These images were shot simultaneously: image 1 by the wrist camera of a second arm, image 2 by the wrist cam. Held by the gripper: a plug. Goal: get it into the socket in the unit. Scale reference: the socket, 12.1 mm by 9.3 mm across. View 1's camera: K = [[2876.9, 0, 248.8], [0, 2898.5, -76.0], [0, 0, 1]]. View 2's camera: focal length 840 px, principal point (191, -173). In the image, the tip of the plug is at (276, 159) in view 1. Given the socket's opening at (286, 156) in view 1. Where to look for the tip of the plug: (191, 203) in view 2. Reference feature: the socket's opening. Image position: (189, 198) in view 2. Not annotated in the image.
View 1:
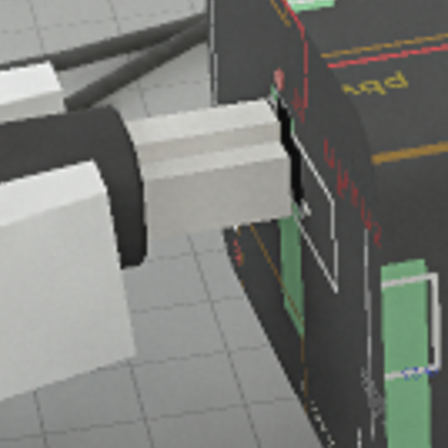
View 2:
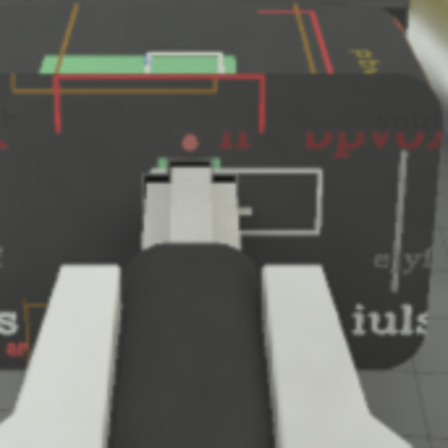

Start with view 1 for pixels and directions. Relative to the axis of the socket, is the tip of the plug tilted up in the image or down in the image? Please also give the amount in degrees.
0°

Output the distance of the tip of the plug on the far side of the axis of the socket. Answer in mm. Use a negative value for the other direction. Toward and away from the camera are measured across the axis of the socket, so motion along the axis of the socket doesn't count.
-0.2

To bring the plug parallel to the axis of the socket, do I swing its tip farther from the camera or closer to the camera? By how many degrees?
0°
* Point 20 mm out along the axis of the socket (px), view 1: (90, 189)
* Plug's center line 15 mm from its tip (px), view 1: (129, 183)
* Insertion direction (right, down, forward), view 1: [0.97, -0.15, 0.21]
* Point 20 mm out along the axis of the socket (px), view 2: (189, 318)
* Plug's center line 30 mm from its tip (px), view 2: (191, 408)
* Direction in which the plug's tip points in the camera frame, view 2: [0.00, -0.24, 0.97]
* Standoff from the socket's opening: 1.0 mm
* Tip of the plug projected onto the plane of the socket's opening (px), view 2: (191, 198)
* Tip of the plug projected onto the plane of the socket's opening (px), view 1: (286, 157)
